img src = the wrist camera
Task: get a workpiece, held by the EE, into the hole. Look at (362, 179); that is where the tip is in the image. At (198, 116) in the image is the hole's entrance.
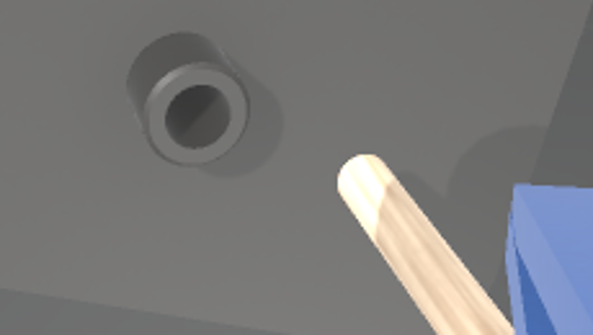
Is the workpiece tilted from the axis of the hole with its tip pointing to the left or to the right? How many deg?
0°
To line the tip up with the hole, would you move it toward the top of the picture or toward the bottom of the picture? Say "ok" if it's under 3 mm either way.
Up
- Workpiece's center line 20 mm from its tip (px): (464, 317)
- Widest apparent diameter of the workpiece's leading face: 54 px
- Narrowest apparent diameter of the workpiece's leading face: 46 px
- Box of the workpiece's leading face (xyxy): [337, 154, 387, 204]
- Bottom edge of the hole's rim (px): (198, 148)
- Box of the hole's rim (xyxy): [165, 84, 231, 148]
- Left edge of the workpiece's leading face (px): (337, 183)
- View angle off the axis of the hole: 27°
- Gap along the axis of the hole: 2.4 mm
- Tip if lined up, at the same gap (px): (205, 130)
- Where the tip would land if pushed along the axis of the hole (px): (352, 165)
